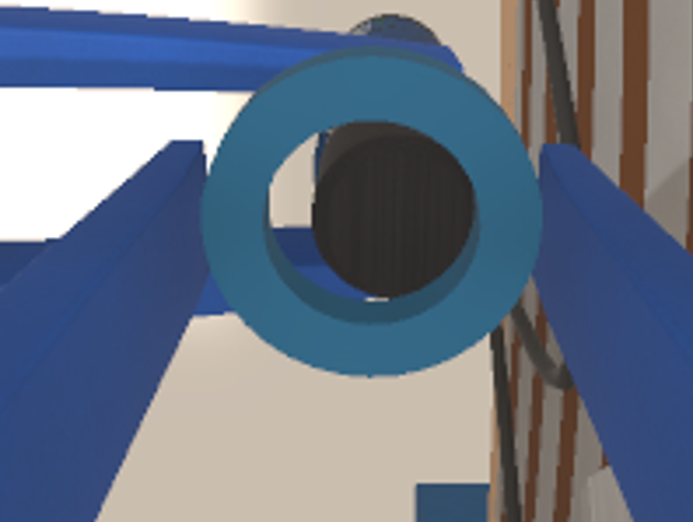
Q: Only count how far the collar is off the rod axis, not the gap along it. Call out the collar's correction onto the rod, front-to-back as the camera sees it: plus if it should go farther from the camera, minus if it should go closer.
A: +4.1 mm
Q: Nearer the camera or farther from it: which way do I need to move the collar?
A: Farther from it.
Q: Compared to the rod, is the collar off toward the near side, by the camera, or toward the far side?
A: Toward the near side, 4.1 mm.
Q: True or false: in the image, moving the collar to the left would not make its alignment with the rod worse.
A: False
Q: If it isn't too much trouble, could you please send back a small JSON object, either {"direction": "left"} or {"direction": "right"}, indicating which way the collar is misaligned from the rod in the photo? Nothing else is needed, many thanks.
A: {"direction": "left"}
